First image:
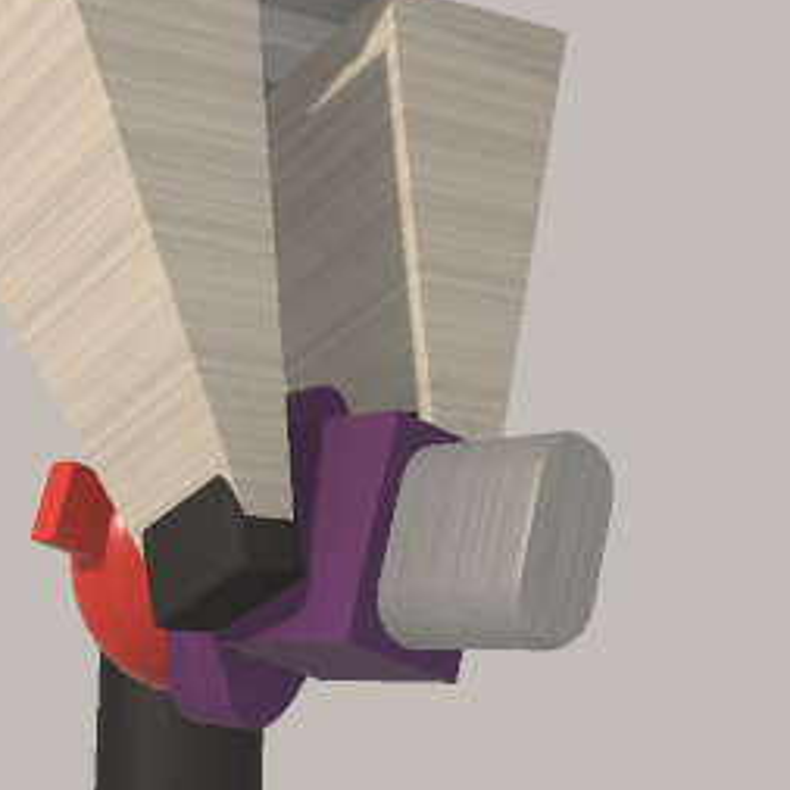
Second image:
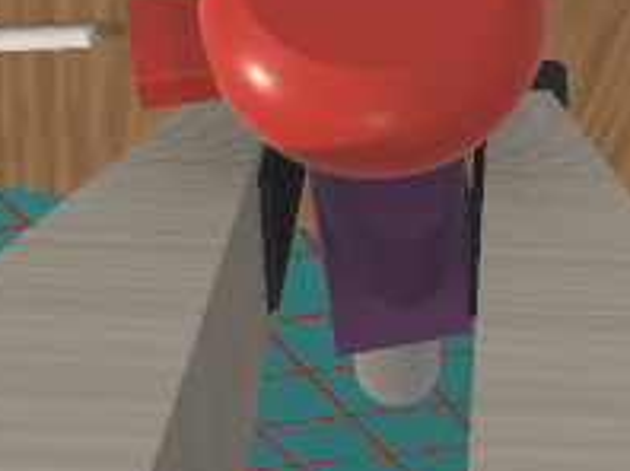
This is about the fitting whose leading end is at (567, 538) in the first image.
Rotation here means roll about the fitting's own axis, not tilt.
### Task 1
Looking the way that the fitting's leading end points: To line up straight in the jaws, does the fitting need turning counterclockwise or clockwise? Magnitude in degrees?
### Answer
13° clockwise

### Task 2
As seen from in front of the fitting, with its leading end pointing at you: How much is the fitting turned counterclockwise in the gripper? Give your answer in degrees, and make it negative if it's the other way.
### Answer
-13

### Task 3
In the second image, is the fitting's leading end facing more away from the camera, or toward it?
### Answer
Away

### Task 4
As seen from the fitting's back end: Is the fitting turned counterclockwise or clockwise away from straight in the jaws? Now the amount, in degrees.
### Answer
13° counterclockwise

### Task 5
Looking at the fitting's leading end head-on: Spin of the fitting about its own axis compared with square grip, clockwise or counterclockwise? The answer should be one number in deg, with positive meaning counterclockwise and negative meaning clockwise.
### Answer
-13
